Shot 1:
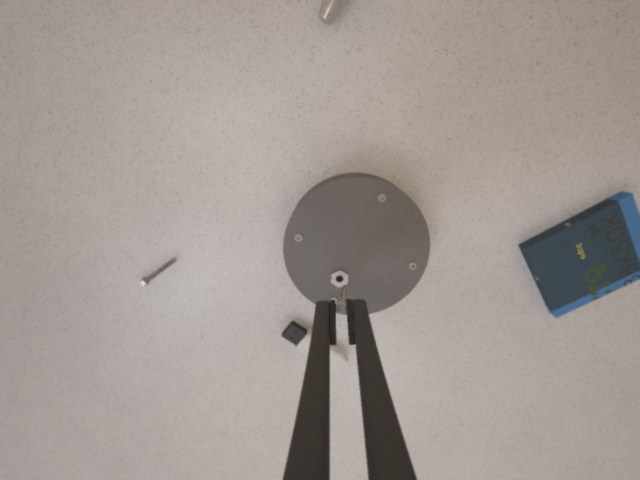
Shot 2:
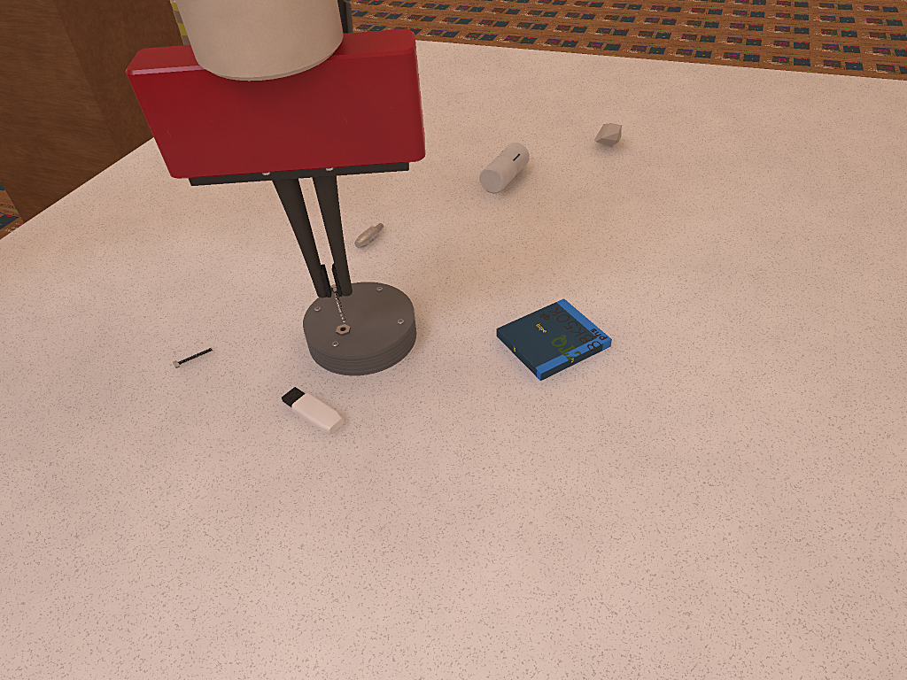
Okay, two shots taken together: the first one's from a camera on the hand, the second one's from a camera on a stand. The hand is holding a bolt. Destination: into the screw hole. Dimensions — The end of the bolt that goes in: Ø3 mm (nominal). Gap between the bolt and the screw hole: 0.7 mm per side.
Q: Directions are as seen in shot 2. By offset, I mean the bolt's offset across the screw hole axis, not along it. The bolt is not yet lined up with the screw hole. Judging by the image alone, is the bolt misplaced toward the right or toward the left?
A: Toward the right
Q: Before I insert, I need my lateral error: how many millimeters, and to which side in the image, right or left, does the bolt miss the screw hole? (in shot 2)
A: 2.1 mm, right
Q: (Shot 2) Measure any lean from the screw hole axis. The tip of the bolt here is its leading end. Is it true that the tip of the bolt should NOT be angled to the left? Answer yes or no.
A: no
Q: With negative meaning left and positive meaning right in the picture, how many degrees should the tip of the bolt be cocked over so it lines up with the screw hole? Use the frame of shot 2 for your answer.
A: -4.0°
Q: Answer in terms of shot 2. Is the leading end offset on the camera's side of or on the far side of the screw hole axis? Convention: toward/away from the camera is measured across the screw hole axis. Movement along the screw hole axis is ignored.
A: camera's side
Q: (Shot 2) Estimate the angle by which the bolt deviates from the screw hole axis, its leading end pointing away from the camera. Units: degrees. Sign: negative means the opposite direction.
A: -9.8
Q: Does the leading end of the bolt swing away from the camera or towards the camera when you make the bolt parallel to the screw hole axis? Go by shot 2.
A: away
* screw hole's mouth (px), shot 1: (339, 278)
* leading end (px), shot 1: (344, 287)
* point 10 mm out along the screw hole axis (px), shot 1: (340, 287)
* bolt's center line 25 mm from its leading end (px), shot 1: (341, 305)
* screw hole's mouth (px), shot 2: (343, 329)
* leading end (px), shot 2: (344, 320)
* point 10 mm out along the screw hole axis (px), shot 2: (340, 318)
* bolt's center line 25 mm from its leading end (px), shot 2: (334, 289)
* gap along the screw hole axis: 0.0083 m
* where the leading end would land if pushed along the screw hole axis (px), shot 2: (346, 330)
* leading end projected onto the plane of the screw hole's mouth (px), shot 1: (344, 280)
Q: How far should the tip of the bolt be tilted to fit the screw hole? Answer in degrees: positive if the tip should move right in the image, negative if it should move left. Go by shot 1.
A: -5.8°
